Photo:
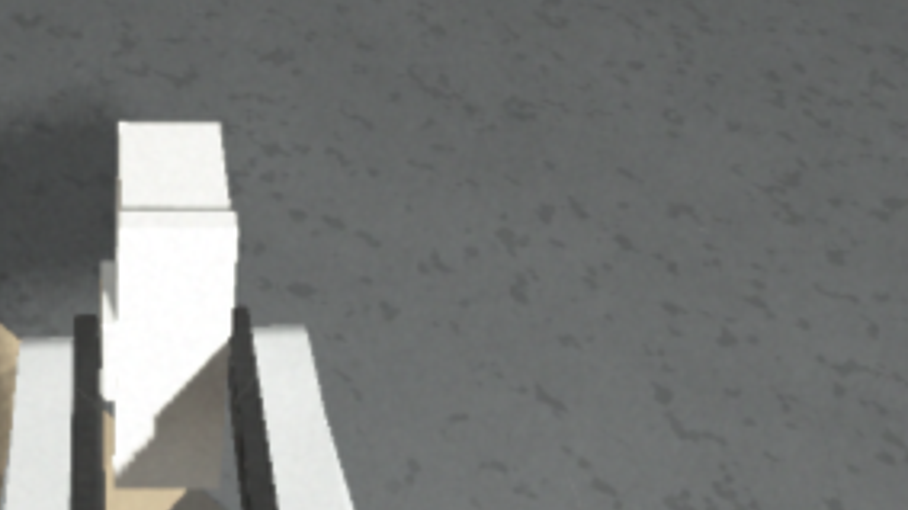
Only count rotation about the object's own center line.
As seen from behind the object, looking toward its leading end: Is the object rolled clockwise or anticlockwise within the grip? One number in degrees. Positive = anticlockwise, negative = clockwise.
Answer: -4

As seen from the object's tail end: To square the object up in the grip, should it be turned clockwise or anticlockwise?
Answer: Anticlockwise

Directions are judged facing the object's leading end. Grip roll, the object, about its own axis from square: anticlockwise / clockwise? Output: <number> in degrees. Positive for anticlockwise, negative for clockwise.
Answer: 4
